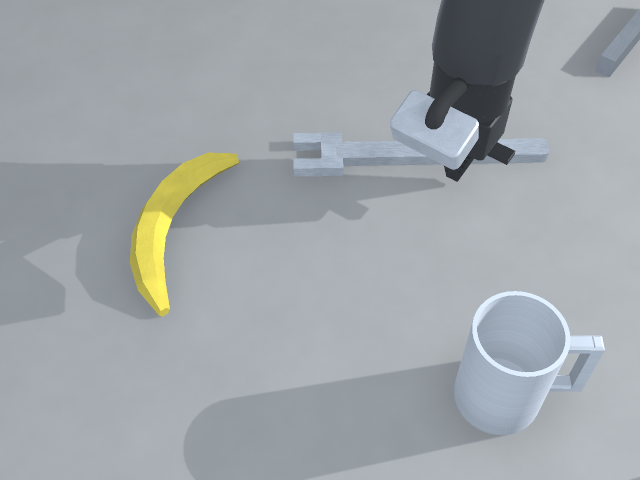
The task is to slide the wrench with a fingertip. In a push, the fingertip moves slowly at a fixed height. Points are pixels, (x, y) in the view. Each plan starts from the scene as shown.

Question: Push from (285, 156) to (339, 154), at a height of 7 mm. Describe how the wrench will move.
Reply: It slides along with almost no turn.

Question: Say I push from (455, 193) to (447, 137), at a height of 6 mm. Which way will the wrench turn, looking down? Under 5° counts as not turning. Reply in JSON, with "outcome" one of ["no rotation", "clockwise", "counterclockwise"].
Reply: {"outcome": "counterclockwise"}

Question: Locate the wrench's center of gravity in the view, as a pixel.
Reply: (408, 152)
